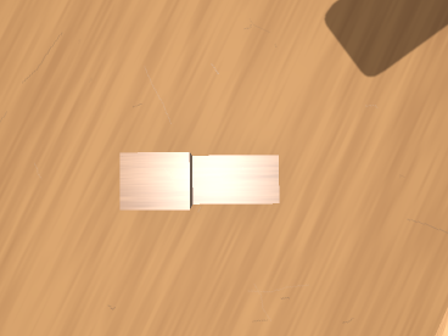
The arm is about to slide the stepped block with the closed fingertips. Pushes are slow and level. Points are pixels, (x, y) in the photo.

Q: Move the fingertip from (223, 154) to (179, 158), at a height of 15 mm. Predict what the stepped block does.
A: It slides, and turns counterclockwise by about 25° (seen from above).
